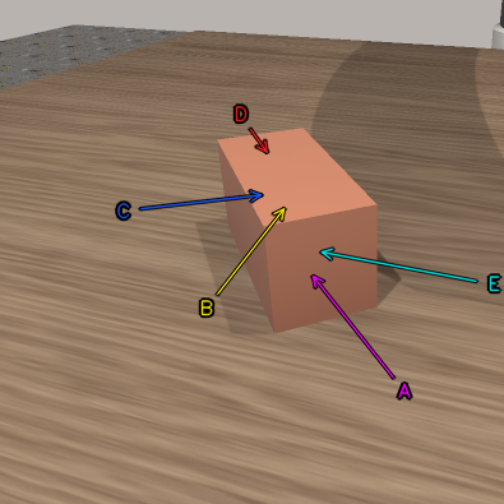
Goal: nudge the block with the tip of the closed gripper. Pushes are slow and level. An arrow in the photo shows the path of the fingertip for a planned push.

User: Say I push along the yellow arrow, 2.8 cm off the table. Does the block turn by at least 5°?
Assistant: Yes
